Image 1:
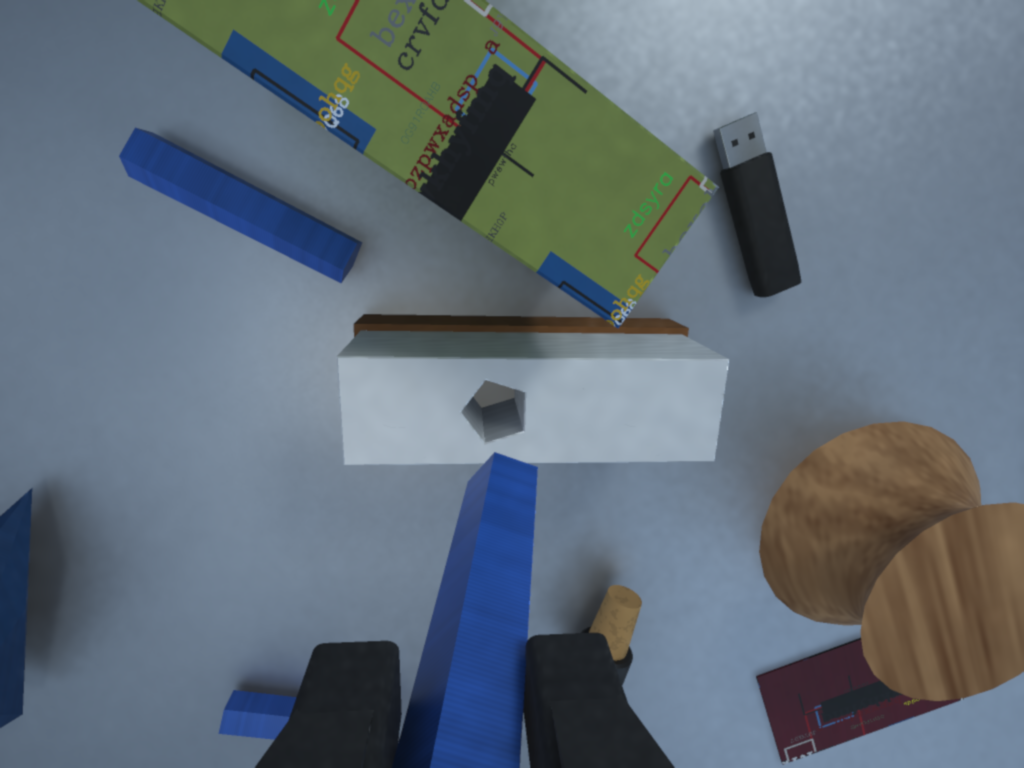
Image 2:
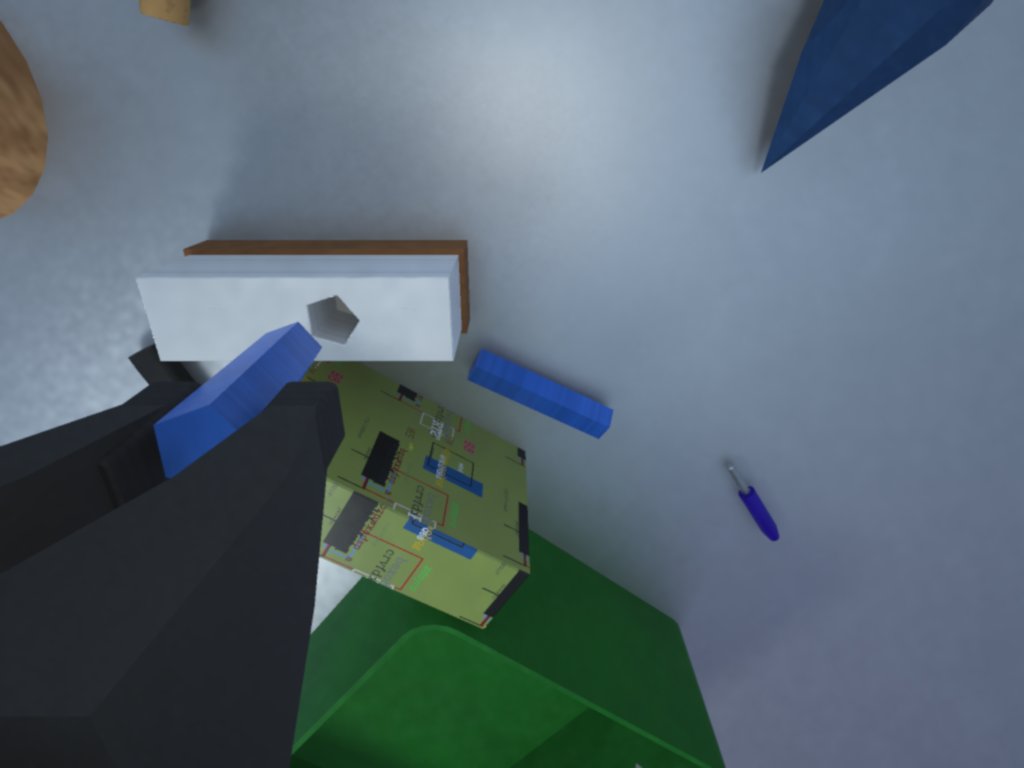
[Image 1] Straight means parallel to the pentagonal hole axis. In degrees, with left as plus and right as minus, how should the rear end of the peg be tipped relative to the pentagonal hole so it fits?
-10°
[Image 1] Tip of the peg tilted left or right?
Right
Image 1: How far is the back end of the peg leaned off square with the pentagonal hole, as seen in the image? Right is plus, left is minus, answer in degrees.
-10°
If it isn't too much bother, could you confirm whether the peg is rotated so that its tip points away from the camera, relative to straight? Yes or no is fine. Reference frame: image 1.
No
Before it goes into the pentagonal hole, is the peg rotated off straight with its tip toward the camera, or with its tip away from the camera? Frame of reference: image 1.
It's rotated with its tip toward the camera.
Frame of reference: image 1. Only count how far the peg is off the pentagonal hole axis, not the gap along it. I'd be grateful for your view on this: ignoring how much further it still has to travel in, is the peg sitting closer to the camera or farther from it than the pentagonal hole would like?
farther
